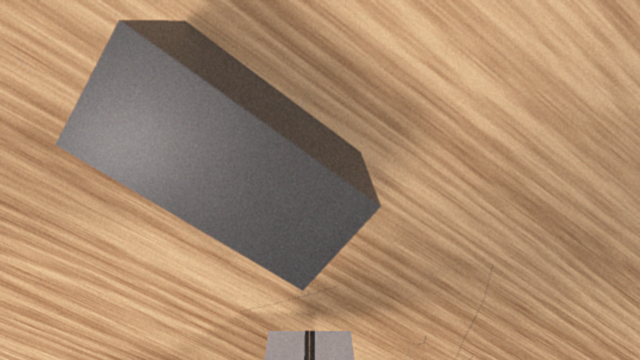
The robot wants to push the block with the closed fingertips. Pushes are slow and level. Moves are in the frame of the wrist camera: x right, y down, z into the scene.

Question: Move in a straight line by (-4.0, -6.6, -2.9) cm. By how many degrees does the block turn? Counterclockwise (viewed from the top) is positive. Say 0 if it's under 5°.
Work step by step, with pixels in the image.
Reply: The push goes from (309, 344) to (118, 93).
In the image, it goes mostly up.
The center of mass is at (241, 149).
The push's line passes left of the center of mass.
Pushing up, left of the center of mass, turns it clockwise.
Answer: -12

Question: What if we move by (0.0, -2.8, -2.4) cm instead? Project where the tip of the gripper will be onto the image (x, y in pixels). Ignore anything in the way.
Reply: (306, 268)
